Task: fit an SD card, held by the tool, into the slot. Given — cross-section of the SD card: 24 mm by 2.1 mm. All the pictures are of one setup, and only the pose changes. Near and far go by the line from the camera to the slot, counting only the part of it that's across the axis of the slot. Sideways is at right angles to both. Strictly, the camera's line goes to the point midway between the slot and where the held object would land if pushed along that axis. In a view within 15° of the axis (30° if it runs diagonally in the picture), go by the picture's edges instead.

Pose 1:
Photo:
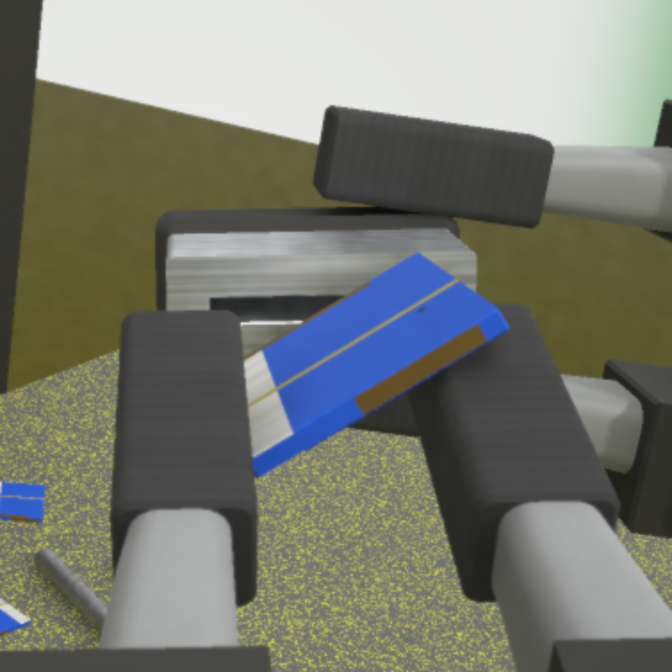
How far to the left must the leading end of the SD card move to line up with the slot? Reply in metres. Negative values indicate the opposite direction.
-0.0001
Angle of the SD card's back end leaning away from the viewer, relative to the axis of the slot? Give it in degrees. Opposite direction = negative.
-2
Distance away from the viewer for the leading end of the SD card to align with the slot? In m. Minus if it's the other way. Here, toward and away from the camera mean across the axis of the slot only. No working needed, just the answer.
0.0003
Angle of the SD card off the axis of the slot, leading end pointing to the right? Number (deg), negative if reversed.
-2
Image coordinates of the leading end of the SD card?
(325, 318)
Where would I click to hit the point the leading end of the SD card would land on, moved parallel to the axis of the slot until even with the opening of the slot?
(319, 306)

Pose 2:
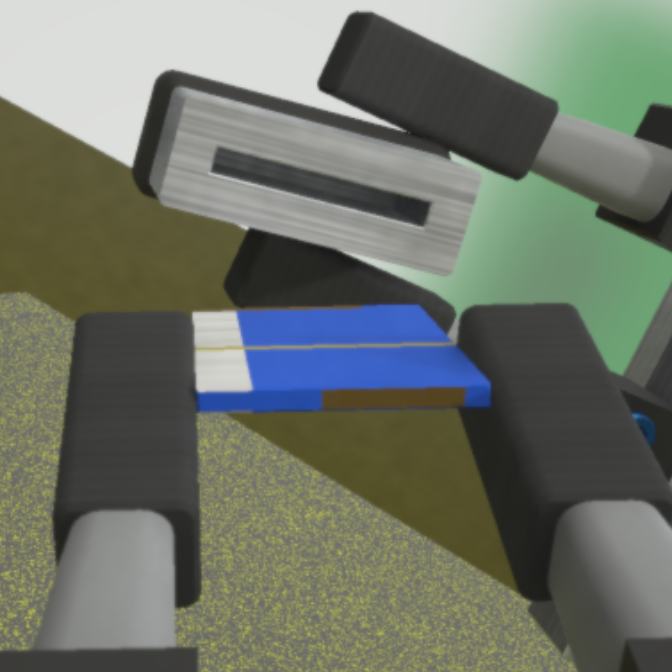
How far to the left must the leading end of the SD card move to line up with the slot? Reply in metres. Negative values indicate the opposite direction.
-0.0029
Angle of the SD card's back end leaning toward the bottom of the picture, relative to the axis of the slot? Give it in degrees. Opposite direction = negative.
-2
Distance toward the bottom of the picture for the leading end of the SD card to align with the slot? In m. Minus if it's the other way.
-0.0128
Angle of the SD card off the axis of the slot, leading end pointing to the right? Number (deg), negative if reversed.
6
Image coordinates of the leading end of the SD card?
(305, 315)
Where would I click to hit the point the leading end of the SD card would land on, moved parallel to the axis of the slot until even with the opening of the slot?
(294, 302)

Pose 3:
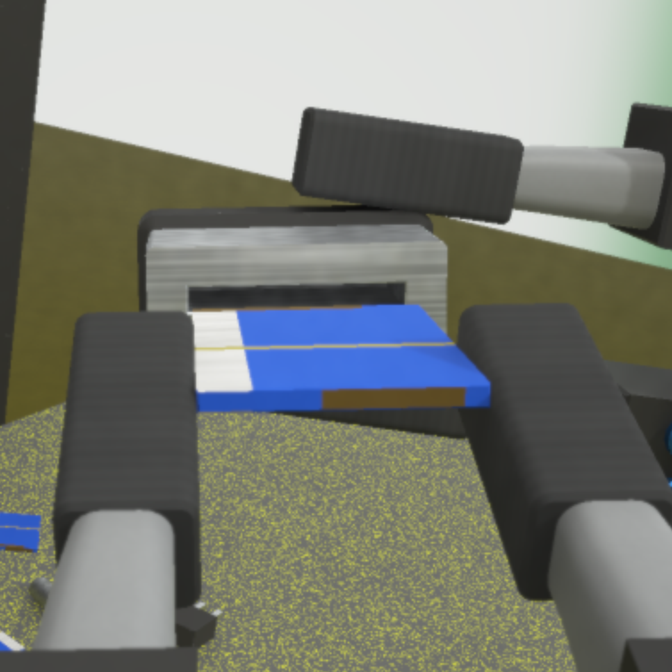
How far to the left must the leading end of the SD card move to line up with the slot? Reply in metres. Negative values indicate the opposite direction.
0.0000
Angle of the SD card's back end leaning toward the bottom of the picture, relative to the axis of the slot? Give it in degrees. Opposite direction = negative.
0
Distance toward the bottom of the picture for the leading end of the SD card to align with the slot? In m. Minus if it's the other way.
0.0000
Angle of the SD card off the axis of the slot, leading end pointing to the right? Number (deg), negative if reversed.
0
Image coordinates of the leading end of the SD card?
(305, 315)
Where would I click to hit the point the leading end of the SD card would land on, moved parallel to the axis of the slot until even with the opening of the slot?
(296, 297)

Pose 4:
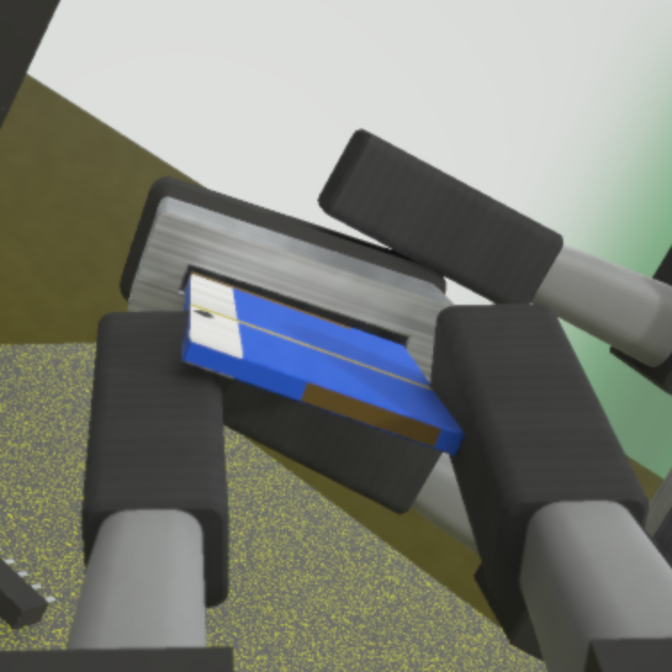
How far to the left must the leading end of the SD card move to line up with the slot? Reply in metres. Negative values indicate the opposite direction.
-0.0001
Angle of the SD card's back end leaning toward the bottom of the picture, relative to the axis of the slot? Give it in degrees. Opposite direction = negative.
0
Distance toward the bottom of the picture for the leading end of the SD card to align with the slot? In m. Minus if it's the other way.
-0.0003
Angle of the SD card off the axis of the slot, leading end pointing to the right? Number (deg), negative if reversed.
1
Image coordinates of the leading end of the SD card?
(294, 317)
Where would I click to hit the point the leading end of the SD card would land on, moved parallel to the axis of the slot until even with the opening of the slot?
(293, 316)

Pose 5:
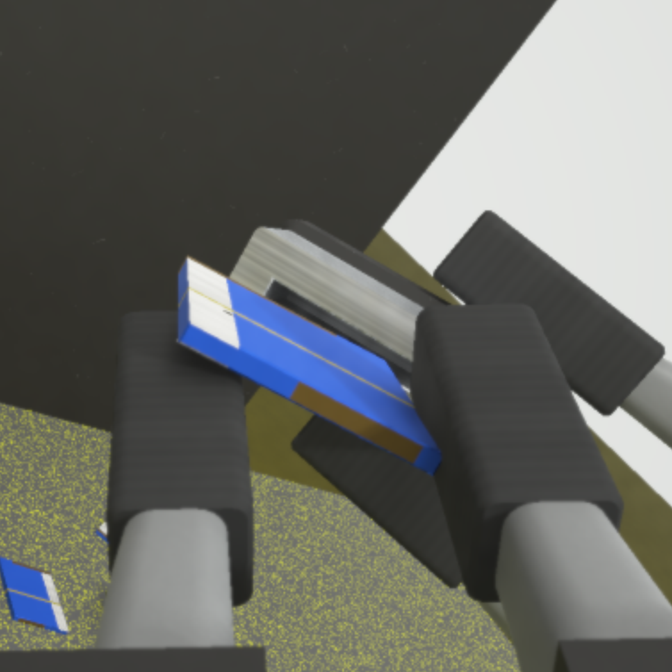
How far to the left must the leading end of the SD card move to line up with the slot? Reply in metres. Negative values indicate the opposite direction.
-0.0063
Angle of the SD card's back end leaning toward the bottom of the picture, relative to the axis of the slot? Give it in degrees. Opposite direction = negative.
10
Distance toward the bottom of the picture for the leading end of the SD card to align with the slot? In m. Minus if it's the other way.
0.0037
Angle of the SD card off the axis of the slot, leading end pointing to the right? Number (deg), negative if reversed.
-17
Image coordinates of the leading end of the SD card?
(281, 316)
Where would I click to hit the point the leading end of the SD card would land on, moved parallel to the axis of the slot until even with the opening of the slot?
(304, 312)

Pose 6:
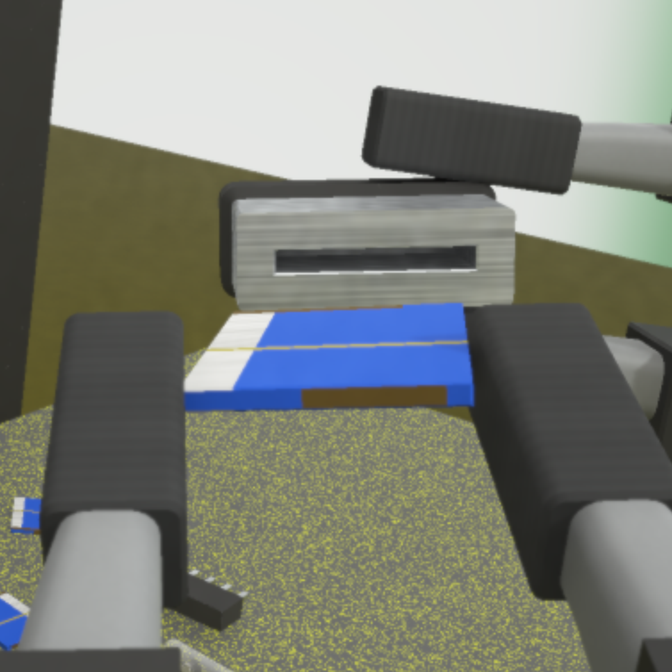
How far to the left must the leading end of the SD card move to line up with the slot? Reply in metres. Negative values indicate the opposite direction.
-0.0064
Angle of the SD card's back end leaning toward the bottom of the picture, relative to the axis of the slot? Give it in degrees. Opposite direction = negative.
0
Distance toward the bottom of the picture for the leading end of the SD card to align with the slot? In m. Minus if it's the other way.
-0.0023
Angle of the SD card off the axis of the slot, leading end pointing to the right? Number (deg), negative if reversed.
11
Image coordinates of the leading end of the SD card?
(347, 316)
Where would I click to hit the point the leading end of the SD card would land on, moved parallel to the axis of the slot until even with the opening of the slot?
(323, 278)
